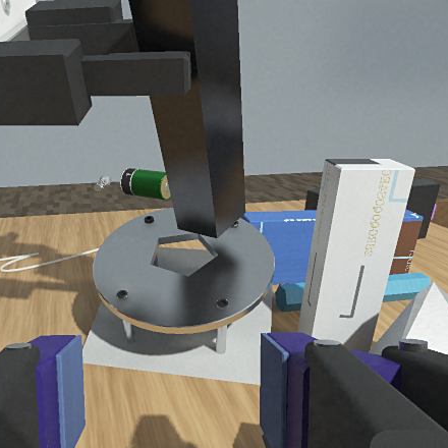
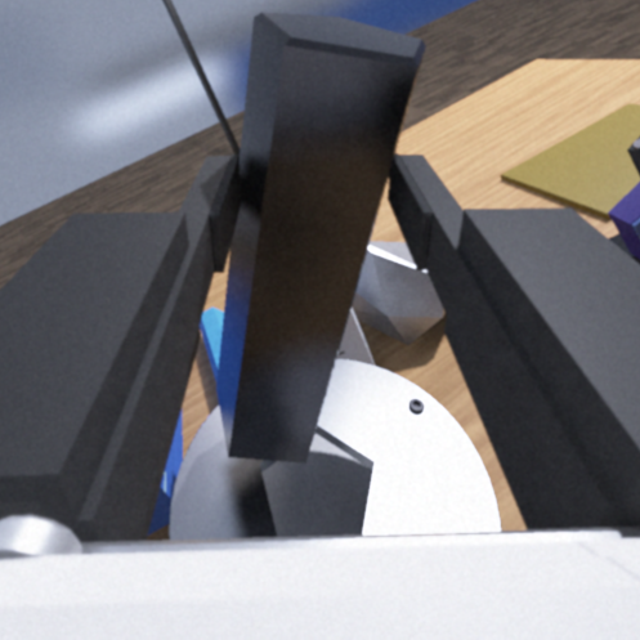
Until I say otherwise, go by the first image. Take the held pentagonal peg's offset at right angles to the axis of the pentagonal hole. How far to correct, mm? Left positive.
14.1 mm
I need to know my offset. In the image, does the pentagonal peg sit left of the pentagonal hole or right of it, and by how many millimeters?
Right of it, 14.1 mm
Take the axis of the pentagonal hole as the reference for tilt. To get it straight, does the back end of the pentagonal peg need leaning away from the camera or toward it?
Away from the camera
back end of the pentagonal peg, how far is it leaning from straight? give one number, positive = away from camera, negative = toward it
-8.5°
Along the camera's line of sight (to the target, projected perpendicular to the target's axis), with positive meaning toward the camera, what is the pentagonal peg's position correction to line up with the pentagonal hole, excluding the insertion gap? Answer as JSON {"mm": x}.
{"mm": 12.3}
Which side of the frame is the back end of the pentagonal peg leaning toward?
Left
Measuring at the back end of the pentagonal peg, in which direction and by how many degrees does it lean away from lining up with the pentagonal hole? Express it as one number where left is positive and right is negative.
+6.0°
